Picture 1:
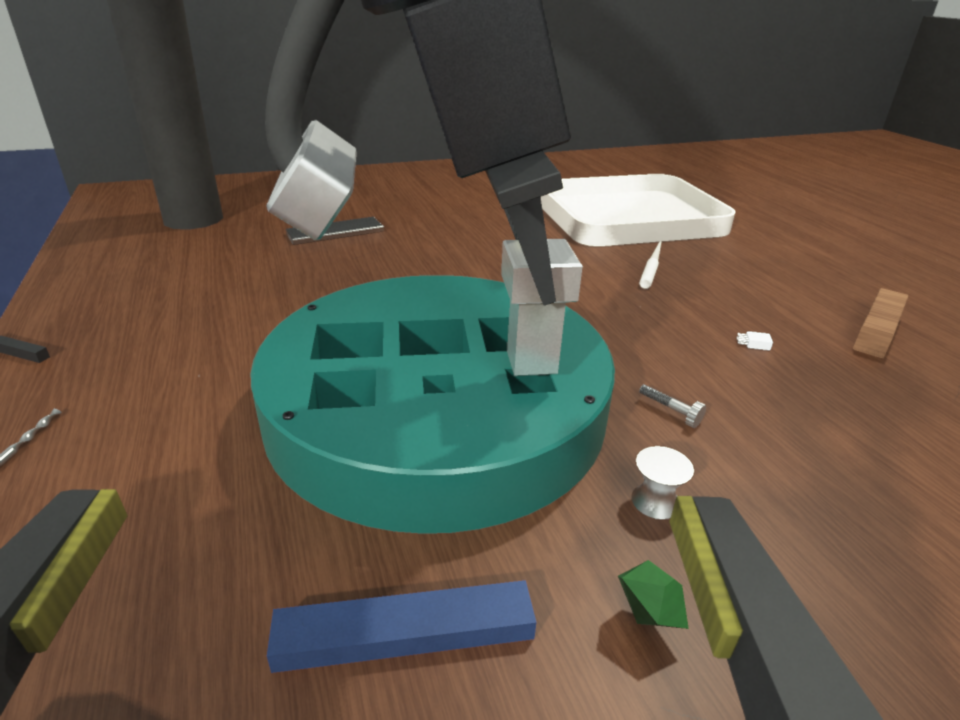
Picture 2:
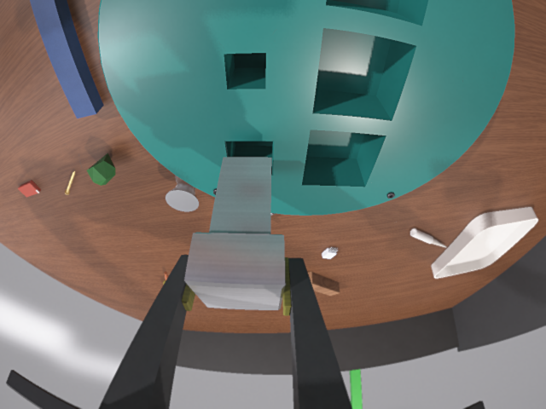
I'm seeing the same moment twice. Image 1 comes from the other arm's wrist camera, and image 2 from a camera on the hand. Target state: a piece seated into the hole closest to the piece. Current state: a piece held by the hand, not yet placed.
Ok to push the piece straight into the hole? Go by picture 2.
Yes. It's lined up and straight, so guide it straight in.

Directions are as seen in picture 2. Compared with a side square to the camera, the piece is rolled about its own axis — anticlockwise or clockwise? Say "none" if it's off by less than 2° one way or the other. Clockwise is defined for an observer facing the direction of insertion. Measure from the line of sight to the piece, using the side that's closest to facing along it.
Anticlockwise
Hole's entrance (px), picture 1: (530, 379)
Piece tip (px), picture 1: (531, 363)
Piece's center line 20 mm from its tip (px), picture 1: (534, 329)
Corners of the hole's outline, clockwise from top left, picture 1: (505, 368), (547, 366), (556, 391), (512, 393)
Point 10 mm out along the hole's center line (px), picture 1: (531, 363)
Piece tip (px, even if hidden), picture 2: (248, 173)
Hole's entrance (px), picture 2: (250, 159)
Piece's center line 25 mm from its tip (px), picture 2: (244, 216)
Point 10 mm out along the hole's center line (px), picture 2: (248, 173)
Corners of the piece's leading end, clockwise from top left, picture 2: (225, 157), (269, 157), (269, 187), (230, 186)
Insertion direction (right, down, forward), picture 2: [0.00, -0.80, 0.60]
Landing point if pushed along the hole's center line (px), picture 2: (249, 159)
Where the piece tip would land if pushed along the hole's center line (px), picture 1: (530, 379)

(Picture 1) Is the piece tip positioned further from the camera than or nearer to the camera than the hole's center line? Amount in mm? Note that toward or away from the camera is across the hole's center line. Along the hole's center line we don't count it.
0 mm
